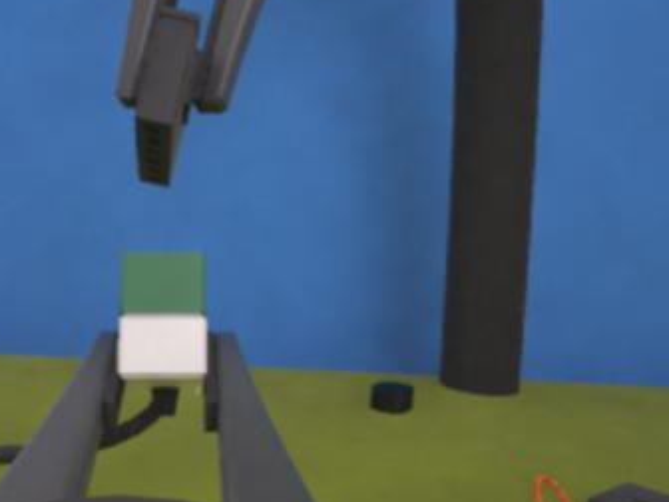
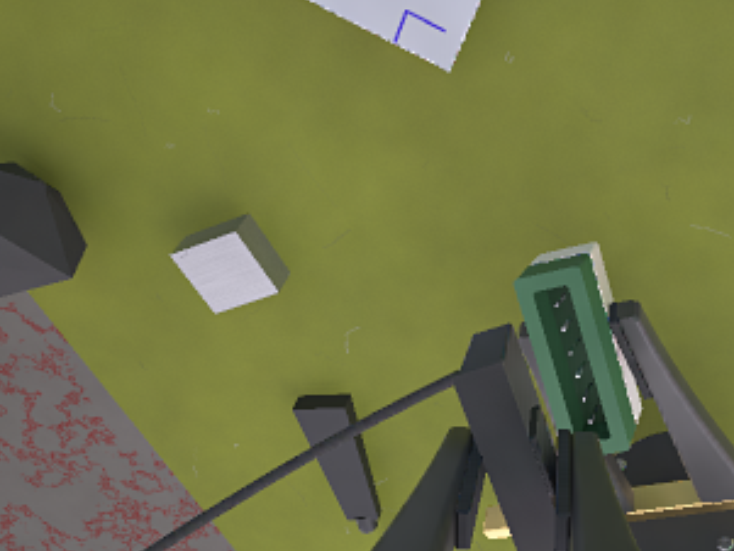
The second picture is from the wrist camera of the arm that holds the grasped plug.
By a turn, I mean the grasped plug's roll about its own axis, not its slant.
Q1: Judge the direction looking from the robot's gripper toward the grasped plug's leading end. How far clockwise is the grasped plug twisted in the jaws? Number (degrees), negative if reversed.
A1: -19.9
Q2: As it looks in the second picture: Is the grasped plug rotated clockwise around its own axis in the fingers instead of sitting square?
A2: no
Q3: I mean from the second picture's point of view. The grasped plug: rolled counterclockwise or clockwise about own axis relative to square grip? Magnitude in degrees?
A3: counterclockwise, 19.9°
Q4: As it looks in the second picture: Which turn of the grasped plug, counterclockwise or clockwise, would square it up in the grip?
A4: clockwise
